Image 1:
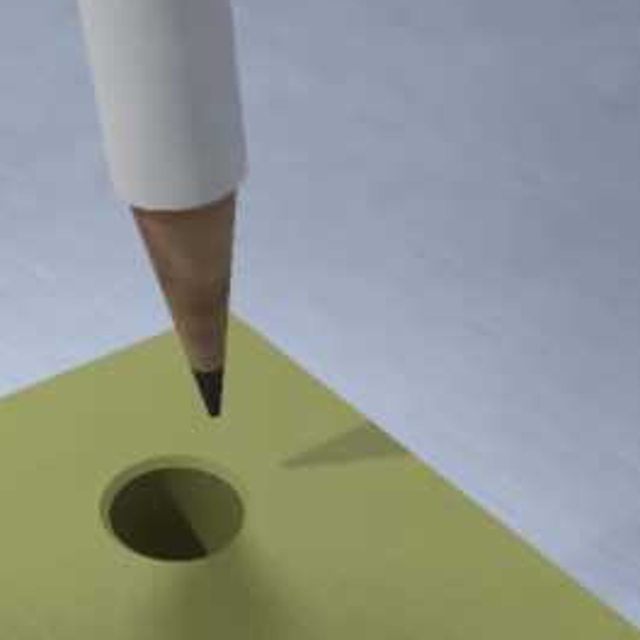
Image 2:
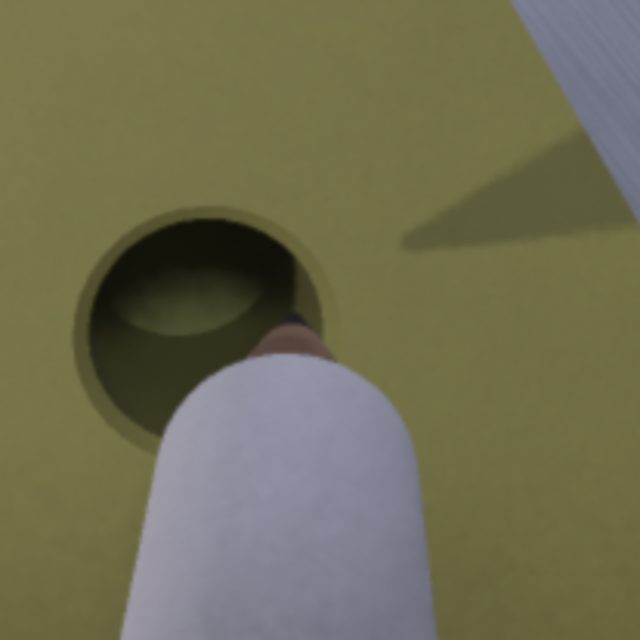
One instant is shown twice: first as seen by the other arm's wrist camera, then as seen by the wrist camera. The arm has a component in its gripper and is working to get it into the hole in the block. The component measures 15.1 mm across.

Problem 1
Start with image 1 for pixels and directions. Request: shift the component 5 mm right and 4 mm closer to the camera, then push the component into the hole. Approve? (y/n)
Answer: No. That move goes the wrong way. Tilt the component's back end 6.5° right, pivoting on its leading end. Shift the component 5 mm left and 4 mm closer to the camera. Then push it straight in.
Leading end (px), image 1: (214, 413)
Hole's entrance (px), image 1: (176, 505)
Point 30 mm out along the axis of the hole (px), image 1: (172, 319)
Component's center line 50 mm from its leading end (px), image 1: (161, 48)
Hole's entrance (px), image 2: (207, 336)
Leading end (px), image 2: (293, 322)
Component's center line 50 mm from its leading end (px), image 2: (282, 570)
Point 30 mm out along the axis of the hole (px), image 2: (239, 455)
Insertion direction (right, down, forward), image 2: [-0.09, -0.20, 0.98]
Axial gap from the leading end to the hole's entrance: 12 mm
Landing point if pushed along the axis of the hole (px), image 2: (277, 282)
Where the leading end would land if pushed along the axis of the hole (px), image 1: (214, 483)
